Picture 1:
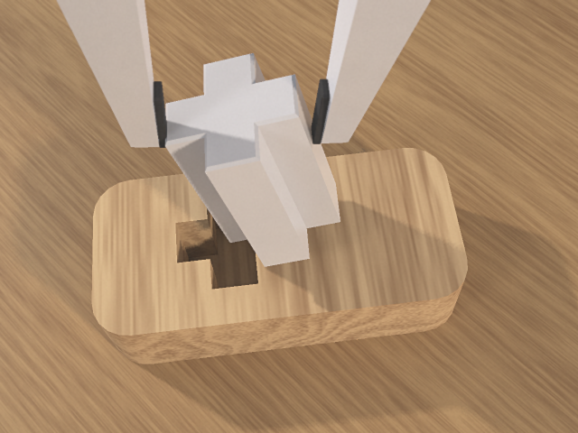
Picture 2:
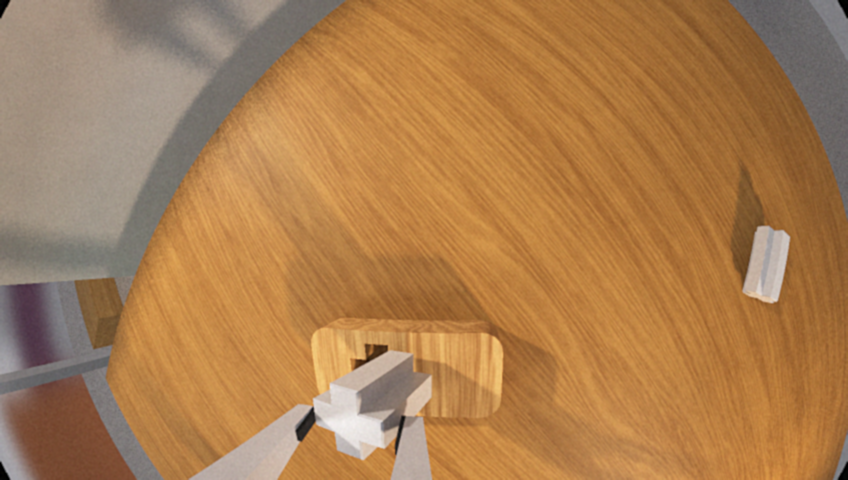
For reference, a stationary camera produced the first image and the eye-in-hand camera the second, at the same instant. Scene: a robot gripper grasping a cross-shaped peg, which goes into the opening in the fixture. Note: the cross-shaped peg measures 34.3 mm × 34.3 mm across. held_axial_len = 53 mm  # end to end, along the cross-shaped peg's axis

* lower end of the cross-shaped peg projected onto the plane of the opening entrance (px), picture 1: [285, 229]
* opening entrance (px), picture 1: [231, 236]
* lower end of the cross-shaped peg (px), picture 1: [283, 214]
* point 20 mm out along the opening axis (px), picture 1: [223, 205]
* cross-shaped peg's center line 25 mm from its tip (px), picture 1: [261, 170]
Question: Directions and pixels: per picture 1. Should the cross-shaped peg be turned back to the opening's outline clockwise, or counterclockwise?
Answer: counterclockwise
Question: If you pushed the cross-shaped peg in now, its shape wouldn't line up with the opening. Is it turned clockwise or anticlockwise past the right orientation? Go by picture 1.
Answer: It's turned clockwise past it.
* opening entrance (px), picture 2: [378, 371]
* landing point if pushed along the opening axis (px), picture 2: [406, 373]
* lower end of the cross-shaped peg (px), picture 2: [402, 380]
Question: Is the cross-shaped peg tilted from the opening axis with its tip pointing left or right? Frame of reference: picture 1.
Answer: right
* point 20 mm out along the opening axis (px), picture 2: [366, 385]
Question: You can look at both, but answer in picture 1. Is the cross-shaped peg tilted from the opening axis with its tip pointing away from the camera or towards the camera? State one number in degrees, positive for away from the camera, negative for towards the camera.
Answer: -4
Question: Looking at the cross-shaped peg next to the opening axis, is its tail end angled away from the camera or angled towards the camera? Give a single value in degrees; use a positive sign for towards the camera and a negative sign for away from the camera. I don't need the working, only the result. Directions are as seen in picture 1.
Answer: -4
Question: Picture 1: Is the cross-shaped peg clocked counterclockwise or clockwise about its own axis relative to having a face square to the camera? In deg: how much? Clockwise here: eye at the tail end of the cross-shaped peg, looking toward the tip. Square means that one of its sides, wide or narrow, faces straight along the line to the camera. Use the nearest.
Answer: 19° clockwise
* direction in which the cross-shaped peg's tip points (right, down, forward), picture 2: [0.37, 0.06, 0.93]
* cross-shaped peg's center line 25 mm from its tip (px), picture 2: [379, 398]
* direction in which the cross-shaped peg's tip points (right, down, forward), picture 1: [0.25, 0.49, 0.84]
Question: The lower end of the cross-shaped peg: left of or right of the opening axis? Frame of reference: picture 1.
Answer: right
